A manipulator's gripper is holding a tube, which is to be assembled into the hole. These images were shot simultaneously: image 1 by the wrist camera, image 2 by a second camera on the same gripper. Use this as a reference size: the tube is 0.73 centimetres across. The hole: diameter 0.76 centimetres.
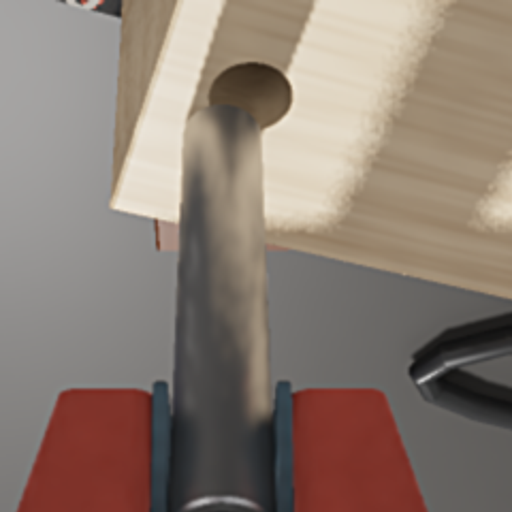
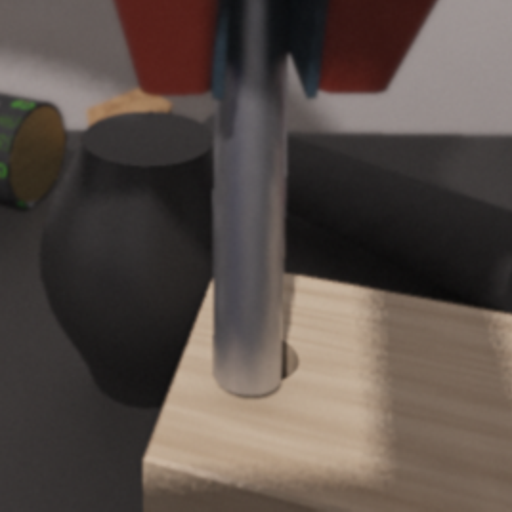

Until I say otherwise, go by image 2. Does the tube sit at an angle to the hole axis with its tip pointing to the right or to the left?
right
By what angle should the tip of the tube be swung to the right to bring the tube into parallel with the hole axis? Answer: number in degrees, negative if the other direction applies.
-2
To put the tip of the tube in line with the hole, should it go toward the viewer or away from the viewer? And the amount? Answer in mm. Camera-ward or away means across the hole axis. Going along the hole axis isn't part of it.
away, 4 mm
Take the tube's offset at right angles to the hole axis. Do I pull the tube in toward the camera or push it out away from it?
Push it out away from the camera, 4 mm.
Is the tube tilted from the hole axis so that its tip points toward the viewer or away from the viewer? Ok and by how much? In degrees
toward, 8 degrees
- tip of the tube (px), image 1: (222, 140)
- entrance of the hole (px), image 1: (250, 97)
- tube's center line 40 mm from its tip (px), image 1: (222, 471)
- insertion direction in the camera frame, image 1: [-0.01, -0.86, 0.52]
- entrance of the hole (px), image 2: (264, 356)
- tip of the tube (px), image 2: (246, 373)
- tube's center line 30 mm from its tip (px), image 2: (250, 102)
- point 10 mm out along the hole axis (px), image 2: (268, 281)
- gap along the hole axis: 1 mm
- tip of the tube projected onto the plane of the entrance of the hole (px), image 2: (246, 381)
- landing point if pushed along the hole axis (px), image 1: (222, 132)
